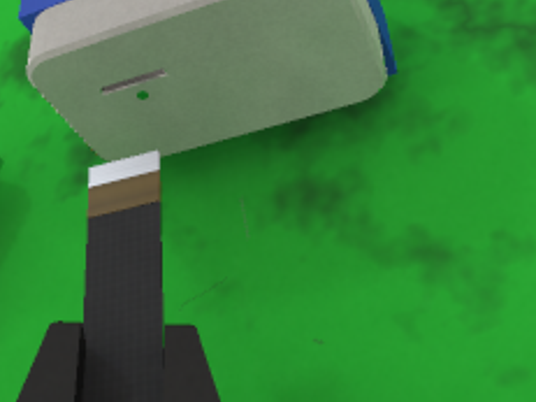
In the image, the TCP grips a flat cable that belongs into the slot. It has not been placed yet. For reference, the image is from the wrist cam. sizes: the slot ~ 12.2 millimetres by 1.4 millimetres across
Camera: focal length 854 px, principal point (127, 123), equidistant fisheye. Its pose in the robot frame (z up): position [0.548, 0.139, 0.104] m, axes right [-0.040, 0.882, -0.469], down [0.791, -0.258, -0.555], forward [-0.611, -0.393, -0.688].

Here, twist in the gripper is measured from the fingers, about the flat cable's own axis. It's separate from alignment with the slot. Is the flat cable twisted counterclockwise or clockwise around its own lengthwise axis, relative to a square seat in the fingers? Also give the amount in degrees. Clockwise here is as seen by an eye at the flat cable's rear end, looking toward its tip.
counterclockwise, 19.7°

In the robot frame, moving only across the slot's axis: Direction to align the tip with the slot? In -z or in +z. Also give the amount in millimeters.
-z, 4.5 mm

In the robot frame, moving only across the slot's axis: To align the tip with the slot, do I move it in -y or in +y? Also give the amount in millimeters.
-y, 1.7 mm

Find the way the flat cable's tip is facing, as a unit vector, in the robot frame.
[-0.99, -0.08, -0.08]

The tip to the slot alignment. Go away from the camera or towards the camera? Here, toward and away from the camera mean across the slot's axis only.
away

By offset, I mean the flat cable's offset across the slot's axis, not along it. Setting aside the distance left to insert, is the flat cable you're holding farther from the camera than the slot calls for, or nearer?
Nearer

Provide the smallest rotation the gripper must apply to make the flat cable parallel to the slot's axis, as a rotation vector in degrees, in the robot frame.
[0, 5, -5]

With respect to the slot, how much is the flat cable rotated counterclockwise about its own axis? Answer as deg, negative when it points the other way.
-6.4

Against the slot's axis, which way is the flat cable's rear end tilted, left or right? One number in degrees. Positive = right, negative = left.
1.7

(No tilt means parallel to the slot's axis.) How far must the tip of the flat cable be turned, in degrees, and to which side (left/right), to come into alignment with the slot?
1.7 degrees, right

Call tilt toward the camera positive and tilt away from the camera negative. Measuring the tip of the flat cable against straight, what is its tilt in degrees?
-6.5°

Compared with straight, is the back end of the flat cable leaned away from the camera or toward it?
Toward the camera

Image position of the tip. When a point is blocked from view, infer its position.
(124, 160)

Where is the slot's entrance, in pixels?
(132, 81)

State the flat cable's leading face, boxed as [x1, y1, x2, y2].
[89, 150, 159, 170]

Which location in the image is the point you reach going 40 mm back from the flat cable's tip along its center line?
(121, 393)

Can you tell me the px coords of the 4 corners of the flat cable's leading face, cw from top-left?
(89, 167), (158, 150), (159, 153), (91, 170)

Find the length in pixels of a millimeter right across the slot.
5.7

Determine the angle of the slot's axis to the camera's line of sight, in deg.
49.6°

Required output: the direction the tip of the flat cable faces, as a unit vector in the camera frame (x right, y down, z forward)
[0.01, -0.72, 0.70]

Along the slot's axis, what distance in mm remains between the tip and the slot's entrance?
20.2 mm

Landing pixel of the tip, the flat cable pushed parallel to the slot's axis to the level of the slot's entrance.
(129, 63)
